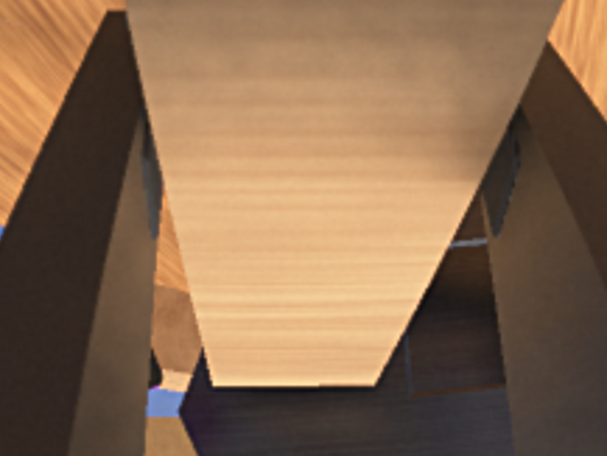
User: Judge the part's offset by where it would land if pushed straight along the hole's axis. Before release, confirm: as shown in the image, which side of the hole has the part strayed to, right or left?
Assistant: Left
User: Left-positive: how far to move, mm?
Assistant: -42.6 mm
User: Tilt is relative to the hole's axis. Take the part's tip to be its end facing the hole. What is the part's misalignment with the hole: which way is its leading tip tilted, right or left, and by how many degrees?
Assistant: Left, 6 degrees
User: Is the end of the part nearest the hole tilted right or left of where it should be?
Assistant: left
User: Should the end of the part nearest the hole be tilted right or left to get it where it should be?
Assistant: right
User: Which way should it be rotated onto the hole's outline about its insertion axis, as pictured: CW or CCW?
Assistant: CCW
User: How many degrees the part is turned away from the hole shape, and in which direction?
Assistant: 2° clockwise
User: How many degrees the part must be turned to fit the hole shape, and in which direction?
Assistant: 2° counterclockwise
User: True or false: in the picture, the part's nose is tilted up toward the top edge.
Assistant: False
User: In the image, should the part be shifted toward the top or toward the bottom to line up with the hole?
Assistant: Toward the top
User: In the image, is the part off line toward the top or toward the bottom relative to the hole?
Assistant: Toward the bottom
